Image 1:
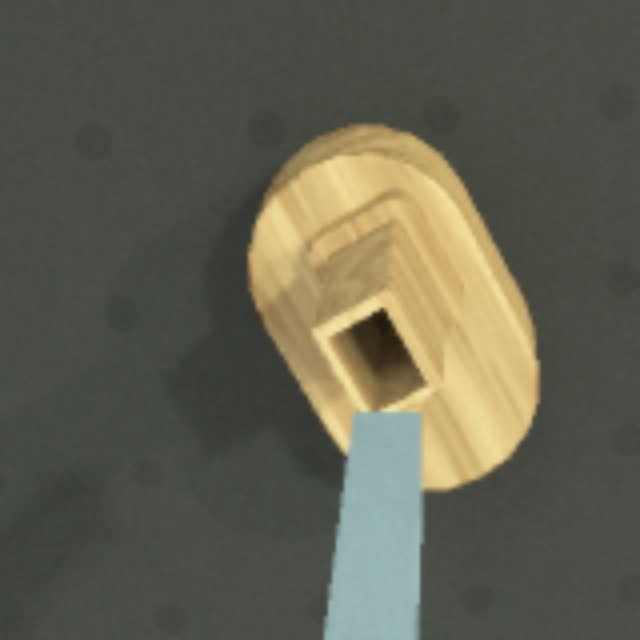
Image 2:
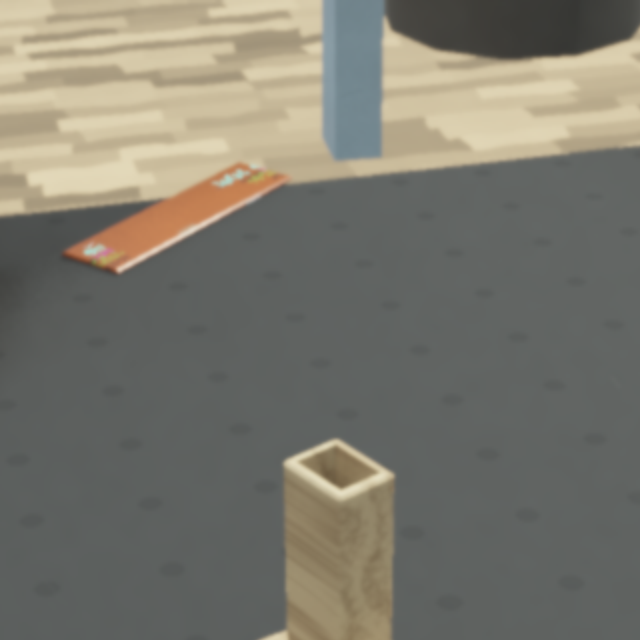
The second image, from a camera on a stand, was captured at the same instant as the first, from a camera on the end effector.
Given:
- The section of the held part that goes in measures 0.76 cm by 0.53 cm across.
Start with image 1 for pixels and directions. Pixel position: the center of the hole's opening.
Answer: (377, 362)
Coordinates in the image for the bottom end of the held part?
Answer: (388, 459)
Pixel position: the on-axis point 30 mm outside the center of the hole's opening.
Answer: (364, 471)
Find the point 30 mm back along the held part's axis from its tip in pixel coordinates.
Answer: (376, 607)
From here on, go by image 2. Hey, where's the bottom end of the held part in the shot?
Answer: (351, 147)
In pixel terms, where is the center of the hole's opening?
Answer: (338, 467)
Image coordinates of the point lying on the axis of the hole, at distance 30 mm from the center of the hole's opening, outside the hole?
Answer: (337, 240)
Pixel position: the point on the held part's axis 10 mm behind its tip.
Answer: (351, 59)
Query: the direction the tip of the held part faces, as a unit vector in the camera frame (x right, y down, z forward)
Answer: [0.01, 0.86, 0.52]
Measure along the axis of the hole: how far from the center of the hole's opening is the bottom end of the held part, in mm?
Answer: 39.1 mm
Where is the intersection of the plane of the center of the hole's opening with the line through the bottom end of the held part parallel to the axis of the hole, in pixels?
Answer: (351, 446)
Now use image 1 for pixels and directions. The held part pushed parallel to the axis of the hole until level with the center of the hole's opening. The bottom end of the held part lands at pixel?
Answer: (402, 316)
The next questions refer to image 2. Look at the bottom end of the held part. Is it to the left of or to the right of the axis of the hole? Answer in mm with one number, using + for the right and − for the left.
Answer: 1.5
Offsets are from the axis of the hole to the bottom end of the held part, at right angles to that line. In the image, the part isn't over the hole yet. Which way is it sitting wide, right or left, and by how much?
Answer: Right, 1.5 mm
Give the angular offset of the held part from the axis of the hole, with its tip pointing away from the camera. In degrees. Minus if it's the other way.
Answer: -1
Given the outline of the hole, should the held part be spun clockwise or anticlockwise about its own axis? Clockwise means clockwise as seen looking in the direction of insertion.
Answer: anticlockwise
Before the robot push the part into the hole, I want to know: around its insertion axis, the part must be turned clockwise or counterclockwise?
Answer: Counterclockwise
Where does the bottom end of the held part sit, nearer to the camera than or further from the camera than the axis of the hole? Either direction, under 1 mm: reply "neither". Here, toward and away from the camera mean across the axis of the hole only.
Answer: further
